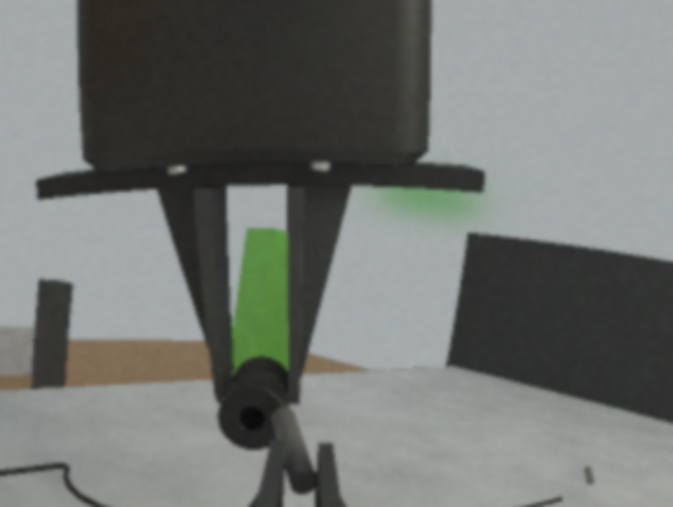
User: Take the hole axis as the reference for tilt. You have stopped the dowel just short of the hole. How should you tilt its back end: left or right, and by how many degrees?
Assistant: Left, 13°
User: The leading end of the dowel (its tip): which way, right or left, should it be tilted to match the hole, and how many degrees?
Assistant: Right, 13°
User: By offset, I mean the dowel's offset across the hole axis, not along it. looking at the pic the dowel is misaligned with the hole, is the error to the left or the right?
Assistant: to the right
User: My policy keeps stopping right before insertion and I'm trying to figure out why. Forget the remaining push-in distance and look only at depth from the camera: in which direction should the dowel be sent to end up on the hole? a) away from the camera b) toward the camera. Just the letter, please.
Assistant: a
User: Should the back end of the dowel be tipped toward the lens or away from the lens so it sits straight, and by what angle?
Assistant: Toward the lens, 5°
